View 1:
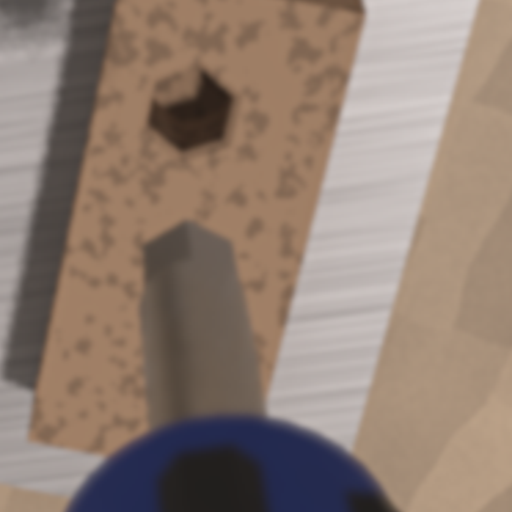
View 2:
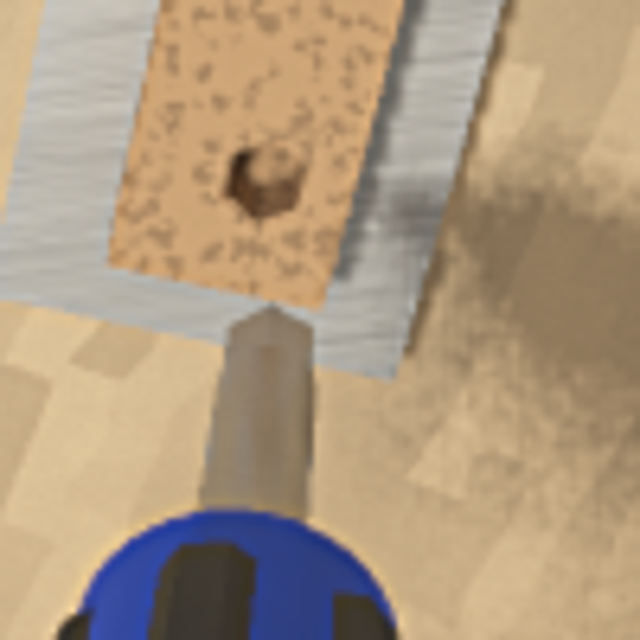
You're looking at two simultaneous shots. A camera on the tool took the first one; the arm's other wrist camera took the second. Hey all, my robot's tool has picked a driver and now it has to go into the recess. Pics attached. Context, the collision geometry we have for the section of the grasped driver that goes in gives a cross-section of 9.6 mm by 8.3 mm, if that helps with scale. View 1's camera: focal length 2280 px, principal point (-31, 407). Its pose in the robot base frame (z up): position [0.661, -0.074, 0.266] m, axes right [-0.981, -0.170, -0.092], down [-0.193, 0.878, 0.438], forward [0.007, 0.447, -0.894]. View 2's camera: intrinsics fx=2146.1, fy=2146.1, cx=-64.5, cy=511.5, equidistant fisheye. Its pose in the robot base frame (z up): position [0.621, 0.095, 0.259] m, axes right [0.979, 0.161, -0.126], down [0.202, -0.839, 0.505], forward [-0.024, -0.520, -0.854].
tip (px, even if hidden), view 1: (187, 264)
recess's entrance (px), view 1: (189, 112)
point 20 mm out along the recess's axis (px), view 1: (188, 175)
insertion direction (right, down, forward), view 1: [0.09, -0.44, 0.89]
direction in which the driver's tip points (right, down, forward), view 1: [0.03, -0.45, 0.89]
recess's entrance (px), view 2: (265, 184)
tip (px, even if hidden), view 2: (271, 345)
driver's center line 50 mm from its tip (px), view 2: (240, 616)
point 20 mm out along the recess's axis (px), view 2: (268, 252)
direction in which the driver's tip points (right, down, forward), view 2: [0.18, -0.49, 0.85]
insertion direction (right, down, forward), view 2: [0.13, -0.50, 0.85]
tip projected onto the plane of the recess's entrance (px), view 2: (265, 183)
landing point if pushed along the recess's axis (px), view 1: (189, 113)
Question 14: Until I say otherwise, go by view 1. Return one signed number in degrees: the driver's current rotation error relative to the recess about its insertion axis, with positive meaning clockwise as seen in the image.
-13
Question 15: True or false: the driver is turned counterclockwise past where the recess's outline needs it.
True
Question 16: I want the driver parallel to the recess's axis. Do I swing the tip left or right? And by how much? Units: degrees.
right, 3°
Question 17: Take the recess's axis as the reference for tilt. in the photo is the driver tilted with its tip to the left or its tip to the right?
left
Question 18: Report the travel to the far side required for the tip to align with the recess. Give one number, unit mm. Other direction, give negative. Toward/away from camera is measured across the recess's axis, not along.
0
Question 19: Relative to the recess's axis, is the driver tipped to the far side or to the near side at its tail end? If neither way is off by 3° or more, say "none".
none
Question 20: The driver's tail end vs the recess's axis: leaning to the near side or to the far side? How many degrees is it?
far side, 1°
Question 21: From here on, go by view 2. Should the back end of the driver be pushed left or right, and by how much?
Right, 3°
